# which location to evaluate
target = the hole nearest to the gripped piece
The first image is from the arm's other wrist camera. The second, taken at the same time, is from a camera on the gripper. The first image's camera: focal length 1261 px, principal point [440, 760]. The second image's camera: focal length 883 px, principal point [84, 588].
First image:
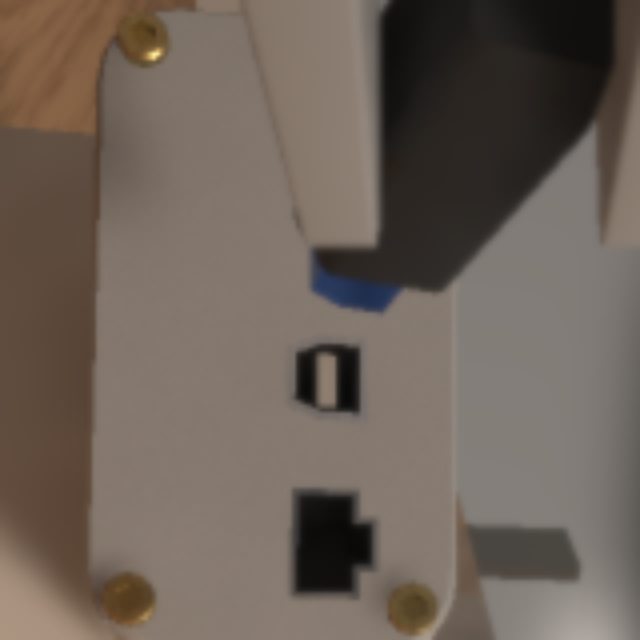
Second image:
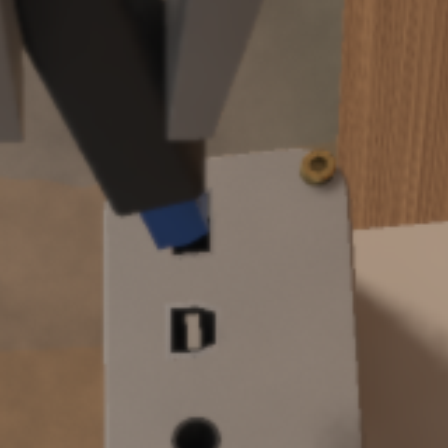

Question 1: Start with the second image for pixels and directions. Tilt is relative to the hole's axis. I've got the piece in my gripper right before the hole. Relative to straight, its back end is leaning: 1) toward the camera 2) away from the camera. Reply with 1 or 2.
2
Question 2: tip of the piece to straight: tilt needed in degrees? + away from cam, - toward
+3.8°
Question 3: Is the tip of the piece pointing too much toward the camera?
Yes
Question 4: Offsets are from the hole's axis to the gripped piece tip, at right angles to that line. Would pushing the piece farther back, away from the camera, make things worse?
Yes
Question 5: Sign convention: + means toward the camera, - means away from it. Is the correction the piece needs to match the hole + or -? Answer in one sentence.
The correction is +.
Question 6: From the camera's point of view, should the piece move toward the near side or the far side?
Toward the near side.
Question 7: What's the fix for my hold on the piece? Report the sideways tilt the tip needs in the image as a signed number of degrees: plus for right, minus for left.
-11.4°
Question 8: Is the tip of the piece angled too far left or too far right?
Too far right
